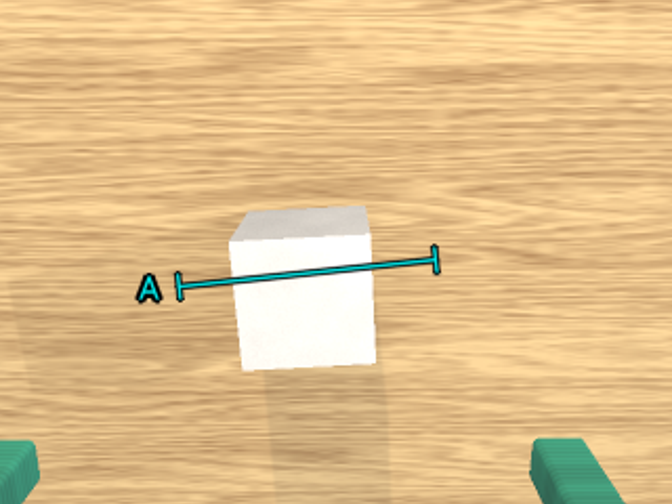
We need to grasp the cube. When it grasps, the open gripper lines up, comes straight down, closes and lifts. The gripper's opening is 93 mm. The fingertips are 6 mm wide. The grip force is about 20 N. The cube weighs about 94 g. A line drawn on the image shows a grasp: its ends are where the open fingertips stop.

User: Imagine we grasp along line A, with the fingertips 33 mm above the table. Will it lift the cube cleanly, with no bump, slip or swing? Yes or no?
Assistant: Yes
